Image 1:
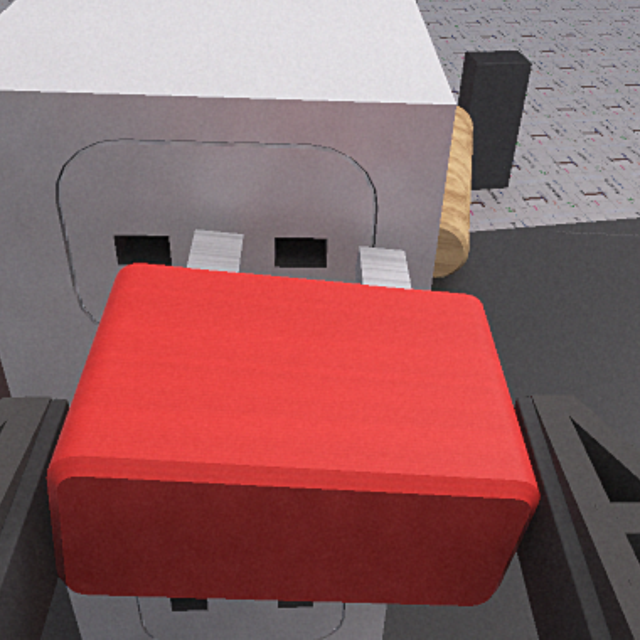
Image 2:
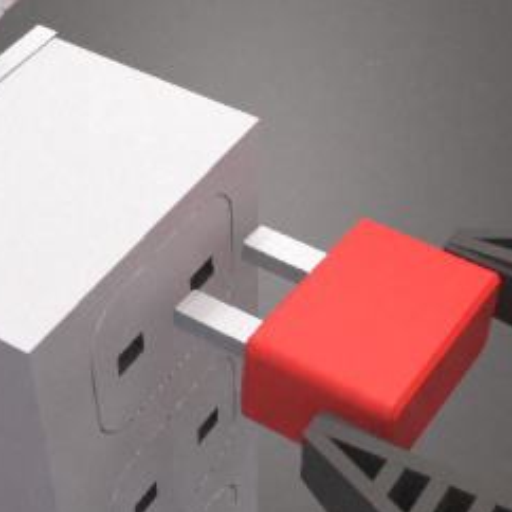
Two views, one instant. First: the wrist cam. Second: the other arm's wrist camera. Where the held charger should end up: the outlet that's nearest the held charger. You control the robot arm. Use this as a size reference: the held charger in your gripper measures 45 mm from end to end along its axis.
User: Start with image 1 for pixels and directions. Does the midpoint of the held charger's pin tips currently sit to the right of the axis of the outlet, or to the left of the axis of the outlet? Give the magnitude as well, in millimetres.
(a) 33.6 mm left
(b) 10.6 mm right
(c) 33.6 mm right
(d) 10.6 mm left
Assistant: b
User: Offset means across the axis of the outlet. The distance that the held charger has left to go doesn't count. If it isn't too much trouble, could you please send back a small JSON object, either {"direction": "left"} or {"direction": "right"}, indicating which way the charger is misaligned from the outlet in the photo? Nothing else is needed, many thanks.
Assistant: {"direction": "right"}
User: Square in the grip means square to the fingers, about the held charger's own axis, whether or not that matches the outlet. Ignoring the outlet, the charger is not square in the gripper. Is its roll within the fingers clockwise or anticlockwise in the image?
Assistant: Clockwise
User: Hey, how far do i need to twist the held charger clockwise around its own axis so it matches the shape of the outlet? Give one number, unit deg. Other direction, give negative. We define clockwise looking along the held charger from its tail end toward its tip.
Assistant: -6.1
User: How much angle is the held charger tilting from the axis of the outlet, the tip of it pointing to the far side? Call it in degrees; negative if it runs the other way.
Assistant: 0.0
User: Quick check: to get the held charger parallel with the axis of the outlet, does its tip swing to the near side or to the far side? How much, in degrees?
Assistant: 0.0°
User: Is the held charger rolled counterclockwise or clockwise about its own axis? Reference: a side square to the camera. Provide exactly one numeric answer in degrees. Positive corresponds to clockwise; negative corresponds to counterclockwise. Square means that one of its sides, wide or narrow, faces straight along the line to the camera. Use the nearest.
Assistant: 6.1
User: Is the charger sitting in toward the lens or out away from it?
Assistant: in
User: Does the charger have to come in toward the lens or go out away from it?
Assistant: out
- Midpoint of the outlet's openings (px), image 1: [222, 251]
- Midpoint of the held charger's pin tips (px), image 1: [300, 250]
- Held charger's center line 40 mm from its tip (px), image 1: [296, 496]
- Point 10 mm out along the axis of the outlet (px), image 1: [215, 295]
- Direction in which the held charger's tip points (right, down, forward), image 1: [-0.07, -0.57, 0.82]
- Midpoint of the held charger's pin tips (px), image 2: [217, 272]
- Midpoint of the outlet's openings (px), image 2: [167, 314]
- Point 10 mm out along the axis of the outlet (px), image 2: [214, 336]
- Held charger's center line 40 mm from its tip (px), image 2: [416, 364]
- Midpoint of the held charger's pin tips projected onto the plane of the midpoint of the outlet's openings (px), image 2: [201, 265]
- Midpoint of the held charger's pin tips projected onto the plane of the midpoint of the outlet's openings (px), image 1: [300, 236]
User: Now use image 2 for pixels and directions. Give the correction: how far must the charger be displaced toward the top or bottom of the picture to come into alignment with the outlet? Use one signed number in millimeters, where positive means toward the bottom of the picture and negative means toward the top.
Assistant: +10.5 mm
